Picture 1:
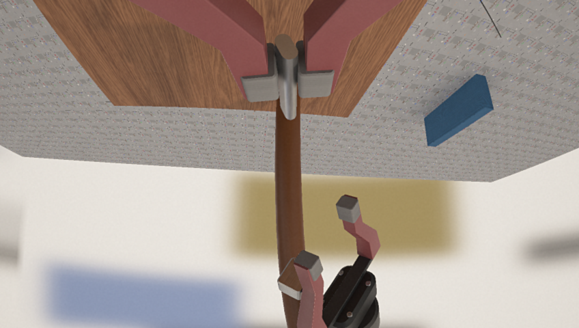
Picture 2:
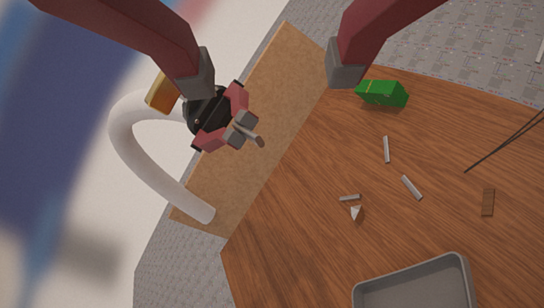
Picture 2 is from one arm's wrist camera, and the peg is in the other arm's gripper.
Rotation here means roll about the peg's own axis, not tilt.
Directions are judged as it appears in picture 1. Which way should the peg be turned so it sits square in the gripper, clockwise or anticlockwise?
Clockwise
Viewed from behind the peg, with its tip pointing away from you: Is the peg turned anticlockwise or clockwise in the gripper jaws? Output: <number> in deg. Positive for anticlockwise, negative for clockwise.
21
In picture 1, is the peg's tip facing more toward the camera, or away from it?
Away
